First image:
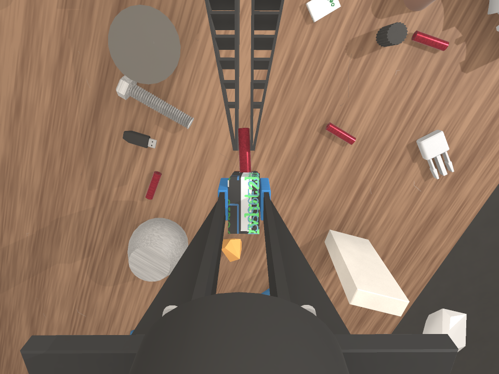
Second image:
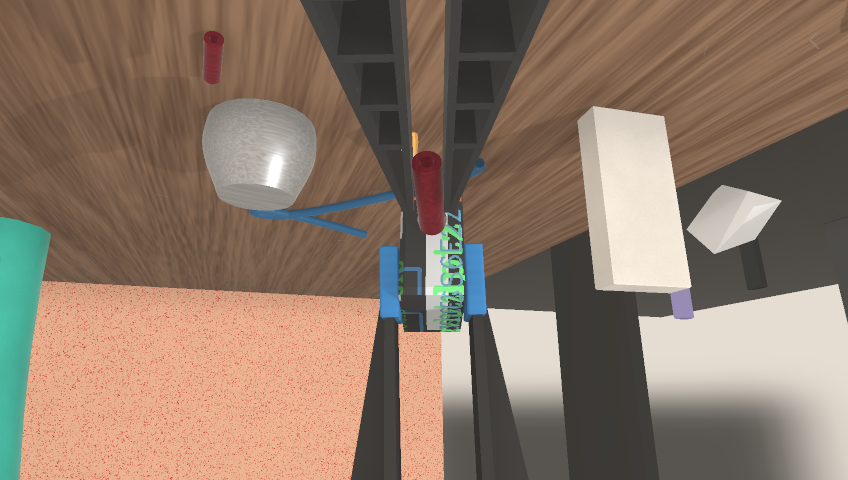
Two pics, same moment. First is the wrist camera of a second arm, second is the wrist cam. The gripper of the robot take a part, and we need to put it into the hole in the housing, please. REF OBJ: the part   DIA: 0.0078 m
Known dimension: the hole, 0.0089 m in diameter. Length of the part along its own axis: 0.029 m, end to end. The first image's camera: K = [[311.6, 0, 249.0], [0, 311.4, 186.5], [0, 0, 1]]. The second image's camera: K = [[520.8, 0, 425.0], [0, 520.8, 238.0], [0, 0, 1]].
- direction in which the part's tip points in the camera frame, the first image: [0.04, 0.99, 0.09]

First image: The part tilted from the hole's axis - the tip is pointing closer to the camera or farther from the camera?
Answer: closer
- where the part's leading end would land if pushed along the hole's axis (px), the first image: (245, 172)
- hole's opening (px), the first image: (245, 172)
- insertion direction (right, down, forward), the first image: [-0.01, 0.99, 0.16]
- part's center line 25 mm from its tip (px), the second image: (427, 170)
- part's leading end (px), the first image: (245, 172)
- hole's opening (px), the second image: (432, 218)
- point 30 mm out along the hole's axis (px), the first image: (245, 126)

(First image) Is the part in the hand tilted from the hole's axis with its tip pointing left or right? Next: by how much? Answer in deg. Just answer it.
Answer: right, 3°
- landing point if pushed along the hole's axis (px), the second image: (432, 225)
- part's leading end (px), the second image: (432, 224)
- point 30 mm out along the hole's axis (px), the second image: (431, 158)

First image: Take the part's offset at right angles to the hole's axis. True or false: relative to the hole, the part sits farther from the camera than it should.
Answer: False
